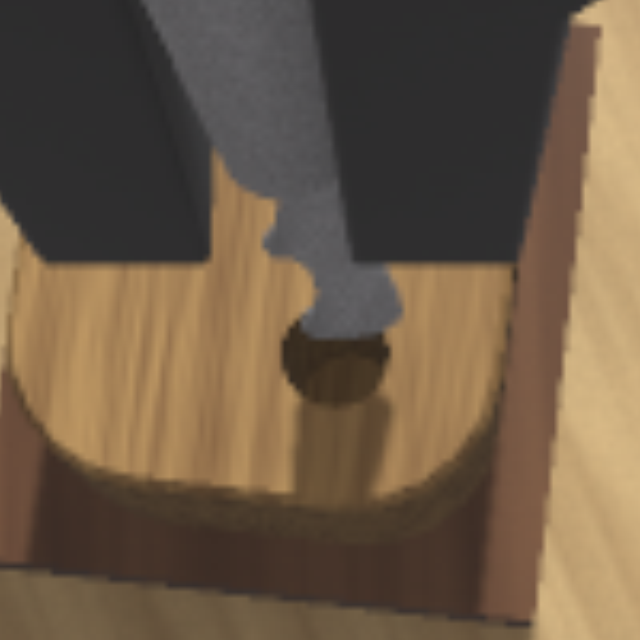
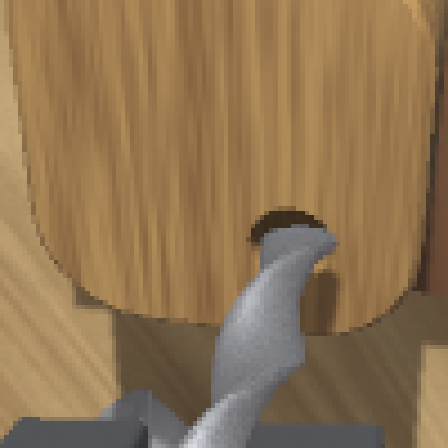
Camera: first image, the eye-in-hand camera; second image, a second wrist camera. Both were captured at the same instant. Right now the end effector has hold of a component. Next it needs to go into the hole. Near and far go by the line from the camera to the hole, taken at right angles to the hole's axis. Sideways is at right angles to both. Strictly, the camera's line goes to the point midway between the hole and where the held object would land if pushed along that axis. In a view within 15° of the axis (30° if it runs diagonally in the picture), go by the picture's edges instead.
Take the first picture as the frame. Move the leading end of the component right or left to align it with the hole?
left
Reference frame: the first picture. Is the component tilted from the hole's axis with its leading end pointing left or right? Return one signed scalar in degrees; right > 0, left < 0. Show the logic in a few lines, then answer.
Leading end at (352, 316)
50 mm back along its center line: (250, 43)
If it were straight, that would be at (279, 42)
The difference has a component of 28.8 px left
At about 19.9 px/mm, that's 28.8 / 19.9 = 1.4 mm
Its rear end leans asin(1.4 / 50) = 2° that way, so its leading end points right
So: 2
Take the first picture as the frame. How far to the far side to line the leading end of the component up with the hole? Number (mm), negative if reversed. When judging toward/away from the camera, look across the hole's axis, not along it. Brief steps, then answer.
The first picture: leading end at (352, 316), hole at (335, 354)
The second picture: leading end at (300, 241), hole at (291, 244)
Let g be the gap along the axis, d the offset away from the first picture's camera, and s the offset to the right in the first picture
s ≈ 2.1 mm
In the first picture it looks 2.4 mm out along the axis: 0.26 g + 0.96 d - 0.03 s = 2.4
In the second picture it looks -0.5 mm out along the axis: 0.57 g - 0.66 d - 0.49 s = -0.5
Solving: g = 3.0 mm, d = 1.8 mm
So: -1.8
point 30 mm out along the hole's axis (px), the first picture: (295, 231)
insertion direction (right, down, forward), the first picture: [0.00, 0.11, 0.99]
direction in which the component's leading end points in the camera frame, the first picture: [0.03, 0.11, 0.99]
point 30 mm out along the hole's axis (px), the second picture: (230, 441)
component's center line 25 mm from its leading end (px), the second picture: (241, 405)
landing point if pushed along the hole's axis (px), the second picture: (305, 225)
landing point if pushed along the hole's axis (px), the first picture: (355, 326)
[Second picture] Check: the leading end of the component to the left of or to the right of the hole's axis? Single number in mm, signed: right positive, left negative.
0.7
